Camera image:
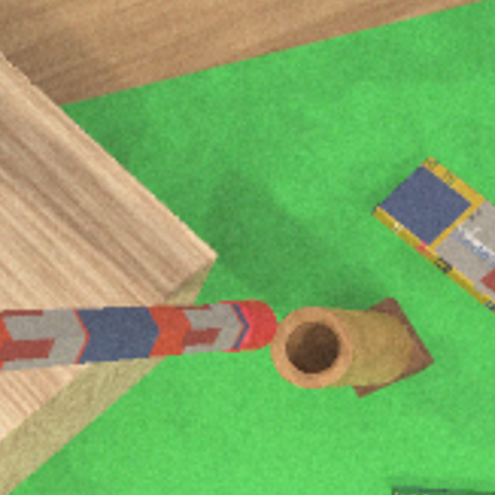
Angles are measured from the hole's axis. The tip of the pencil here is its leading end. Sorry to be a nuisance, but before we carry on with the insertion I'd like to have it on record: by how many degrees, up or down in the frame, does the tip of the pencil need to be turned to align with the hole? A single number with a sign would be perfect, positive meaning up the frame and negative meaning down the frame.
-2.8°
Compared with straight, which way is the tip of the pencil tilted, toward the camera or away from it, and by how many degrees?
Toward the camera, 3.0°
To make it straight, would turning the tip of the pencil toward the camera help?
No
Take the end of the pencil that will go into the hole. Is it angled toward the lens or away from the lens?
Toward the lens
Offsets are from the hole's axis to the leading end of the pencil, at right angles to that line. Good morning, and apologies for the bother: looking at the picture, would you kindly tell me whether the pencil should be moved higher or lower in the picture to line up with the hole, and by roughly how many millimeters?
Lower, by 4 mm
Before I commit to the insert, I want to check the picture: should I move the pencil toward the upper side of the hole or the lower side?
Move it toward the lower side in the picture.
